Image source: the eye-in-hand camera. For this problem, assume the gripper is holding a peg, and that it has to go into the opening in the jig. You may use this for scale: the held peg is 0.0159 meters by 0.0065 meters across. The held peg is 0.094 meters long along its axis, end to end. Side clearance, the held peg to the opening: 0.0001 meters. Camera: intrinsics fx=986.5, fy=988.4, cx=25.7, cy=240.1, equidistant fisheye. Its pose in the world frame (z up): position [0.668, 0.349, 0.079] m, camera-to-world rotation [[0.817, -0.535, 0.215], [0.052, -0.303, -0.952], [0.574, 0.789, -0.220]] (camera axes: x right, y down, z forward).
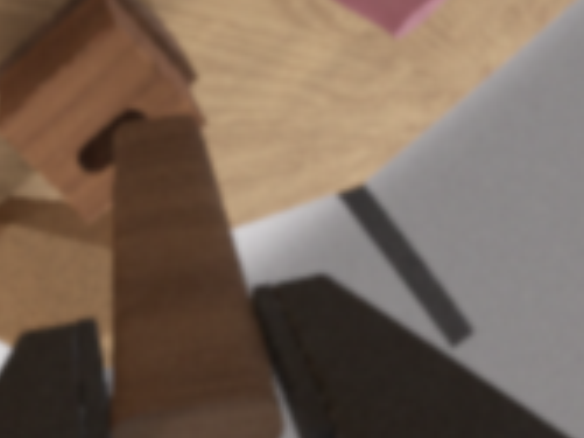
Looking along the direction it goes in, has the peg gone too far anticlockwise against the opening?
No

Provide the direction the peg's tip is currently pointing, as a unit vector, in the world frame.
[0.47, -0.76, -0.46]

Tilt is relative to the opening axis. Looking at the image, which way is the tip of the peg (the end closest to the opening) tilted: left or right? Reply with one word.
right

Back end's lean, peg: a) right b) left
b

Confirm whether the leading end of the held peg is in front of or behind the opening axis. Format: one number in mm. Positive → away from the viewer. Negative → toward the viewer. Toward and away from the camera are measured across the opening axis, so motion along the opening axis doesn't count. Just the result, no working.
-2.2

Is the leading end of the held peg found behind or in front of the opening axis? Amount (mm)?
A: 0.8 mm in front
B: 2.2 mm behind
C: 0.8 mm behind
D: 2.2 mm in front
D

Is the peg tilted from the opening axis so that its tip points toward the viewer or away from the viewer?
Away

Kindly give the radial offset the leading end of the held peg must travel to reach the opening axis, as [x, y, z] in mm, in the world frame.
[-7.5, -3.5, -1.1]

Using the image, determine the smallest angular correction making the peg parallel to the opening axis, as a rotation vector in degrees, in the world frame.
[4, 3, -1]

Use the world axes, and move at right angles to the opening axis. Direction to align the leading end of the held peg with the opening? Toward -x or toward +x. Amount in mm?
7.5 mm -x

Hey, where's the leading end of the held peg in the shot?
[157, 135]

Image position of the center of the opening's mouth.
[113, 141]

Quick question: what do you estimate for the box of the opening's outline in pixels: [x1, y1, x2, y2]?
[76, 108, 150, 174]

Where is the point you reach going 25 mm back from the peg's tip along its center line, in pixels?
[164, 181]

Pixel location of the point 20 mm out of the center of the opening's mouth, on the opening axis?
[122, 182]

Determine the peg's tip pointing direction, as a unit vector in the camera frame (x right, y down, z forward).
[0.08, -0.38, 0.92]

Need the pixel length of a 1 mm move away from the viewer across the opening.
5.0

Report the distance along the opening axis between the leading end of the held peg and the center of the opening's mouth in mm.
9.2 mm

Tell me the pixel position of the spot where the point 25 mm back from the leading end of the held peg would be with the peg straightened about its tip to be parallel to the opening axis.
[177, 189]

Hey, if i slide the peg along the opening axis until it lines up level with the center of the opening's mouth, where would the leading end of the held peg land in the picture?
[151, 118]
